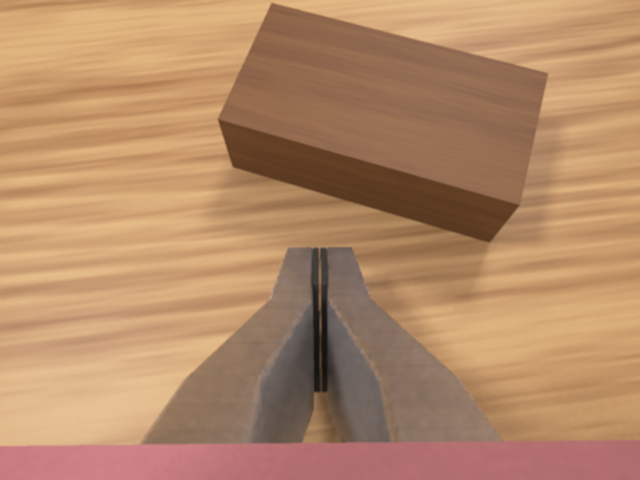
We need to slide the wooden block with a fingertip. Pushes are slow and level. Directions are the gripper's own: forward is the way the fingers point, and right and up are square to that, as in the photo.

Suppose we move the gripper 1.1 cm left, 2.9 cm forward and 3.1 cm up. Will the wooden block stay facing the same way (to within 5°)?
No

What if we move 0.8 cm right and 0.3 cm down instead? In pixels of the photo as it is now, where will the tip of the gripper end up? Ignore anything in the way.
(357, 311)

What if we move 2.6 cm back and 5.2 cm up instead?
(317, 37)
